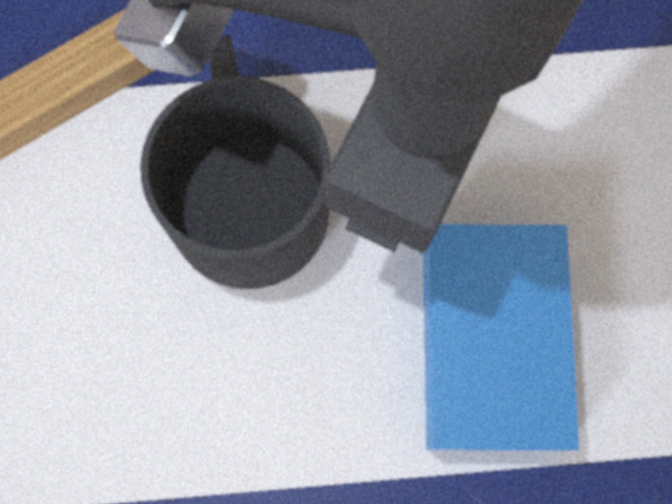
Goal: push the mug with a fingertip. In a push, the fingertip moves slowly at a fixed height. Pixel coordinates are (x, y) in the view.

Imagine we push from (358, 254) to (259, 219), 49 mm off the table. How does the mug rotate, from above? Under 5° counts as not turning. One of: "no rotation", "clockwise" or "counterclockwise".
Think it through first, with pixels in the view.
In the view, it goes mostly left.
The center of mass is at (242, 182). Projected to the push's height, it's at (239, 172).
The push's line passes below the center of mass.
Pushing left, below the center of mass, turns it clockwise.
Answer: clockwise
